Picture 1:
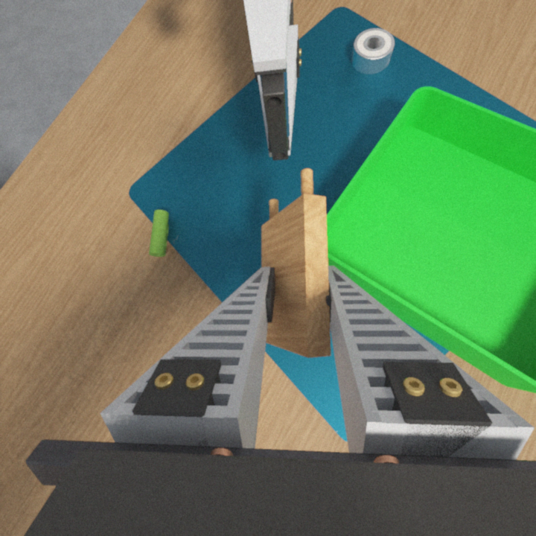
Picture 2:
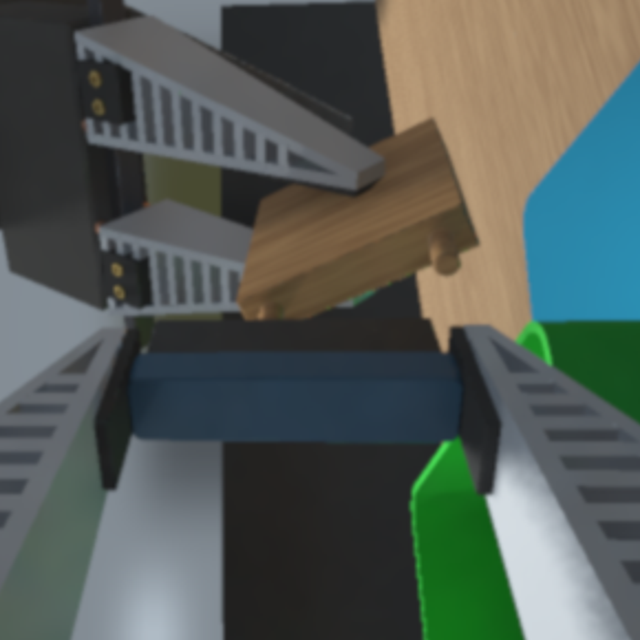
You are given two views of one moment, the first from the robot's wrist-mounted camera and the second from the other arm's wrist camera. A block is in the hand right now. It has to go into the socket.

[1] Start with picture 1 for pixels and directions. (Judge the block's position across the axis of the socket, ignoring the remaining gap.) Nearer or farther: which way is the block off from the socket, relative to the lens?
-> Farther
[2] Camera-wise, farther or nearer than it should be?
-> Farther
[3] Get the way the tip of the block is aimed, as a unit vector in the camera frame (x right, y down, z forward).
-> [-0.01, -0.99, 0.12]
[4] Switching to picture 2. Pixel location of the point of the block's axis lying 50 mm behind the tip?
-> (352, 216)
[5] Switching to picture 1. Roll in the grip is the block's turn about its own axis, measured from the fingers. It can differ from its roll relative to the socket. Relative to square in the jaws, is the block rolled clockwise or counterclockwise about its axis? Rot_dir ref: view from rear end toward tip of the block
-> Clockwise
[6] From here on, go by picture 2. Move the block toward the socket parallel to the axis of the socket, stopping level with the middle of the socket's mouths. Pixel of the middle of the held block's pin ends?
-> (362, 358)
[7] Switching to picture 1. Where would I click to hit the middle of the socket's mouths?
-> (277, 132)
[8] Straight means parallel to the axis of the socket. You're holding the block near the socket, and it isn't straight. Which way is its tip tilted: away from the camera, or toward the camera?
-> toward
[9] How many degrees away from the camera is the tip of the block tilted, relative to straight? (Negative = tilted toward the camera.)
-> -4°
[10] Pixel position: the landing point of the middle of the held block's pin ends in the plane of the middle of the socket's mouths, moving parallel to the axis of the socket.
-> (286, 147)
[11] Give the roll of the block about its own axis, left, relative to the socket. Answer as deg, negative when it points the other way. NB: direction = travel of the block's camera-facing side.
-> -27
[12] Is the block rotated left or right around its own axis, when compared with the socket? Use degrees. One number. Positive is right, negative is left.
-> 27
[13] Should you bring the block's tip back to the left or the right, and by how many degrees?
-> The left, 2°
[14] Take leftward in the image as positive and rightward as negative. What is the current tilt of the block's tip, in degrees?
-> -2°
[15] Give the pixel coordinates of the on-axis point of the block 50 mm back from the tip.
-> (289, 281)
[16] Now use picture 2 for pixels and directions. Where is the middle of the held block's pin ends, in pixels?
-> (353, 304)
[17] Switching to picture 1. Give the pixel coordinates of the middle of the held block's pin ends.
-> (288, 187)
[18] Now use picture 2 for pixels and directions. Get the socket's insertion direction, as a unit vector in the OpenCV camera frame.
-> [-0.09, 0.46, -0.88]
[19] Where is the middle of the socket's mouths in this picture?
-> (291, 340)
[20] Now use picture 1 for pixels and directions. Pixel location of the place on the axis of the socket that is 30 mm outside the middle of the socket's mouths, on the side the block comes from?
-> (279, 188)
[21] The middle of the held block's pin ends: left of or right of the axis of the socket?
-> Right
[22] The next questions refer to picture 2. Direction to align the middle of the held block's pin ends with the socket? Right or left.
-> Left
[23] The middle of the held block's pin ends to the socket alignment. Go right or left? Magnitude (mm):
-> Left, 12.6 mm
